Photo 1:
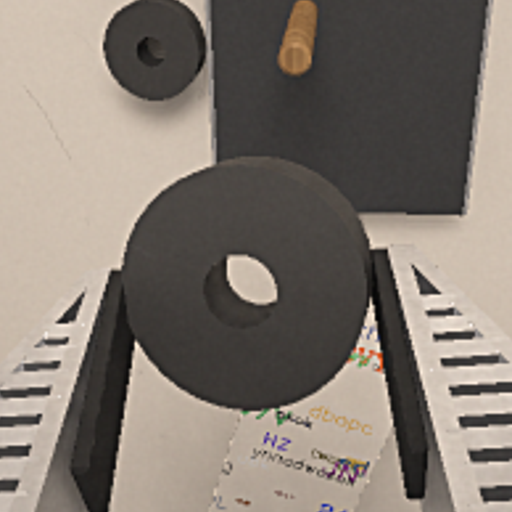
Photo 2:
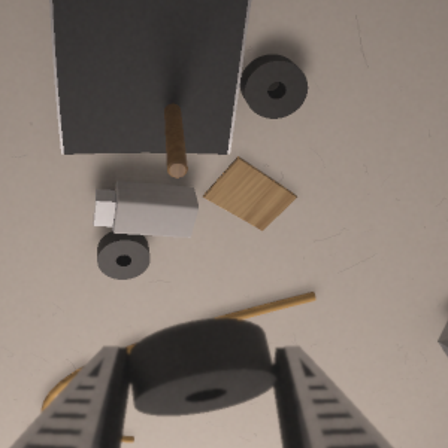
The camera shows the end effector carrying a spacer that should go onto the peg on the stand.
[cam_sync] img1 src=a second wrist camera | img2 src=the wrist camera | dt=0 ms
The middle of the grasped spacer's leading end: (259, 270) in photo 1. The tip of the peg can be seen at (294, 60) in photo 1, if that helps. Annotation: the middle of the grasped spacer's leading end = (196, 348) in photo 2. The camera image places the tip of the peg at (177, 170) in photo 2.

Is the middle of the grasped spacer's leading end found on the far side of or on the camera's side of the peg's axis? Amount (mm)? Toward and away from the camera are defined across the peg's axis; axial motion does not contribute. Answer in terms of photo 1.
far side, 6.0 mm
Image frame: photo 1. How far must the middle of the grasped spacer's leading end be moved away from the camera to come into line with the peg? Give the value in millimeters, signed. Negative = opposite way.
-6.0
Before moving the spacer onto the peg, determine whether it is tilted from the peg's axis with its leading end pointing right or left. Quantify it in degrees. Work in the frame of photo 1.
right, 10 deg
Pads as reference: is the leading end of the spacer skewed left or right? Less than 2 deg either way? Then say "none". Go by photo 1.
right
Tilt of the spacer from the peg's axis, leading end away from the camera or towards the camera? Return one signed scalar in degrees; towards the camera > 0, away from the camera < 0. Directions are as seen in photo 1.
-13
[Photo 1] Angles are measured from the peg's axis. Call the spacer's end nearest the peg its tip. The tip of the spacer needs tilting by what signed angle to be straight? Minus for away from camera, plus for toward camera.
+13°
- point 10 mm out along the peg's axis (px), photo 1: (291, 72)
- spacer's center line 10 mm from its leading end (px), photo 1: (240, 291)
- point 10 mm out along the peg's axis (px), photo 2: (178, 185)
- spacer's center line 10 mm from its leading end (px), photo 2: (205, 394)
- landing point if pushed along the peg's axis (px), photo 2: (178, 154)
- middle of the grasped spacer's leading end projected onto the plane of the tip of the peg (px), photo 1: (294, 88)
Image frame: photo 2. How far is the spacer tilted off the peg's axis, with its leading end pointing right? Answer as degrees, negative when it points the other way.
-5
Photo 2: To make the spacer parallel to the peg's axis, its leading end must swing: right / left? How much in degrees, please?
right, 5 deg
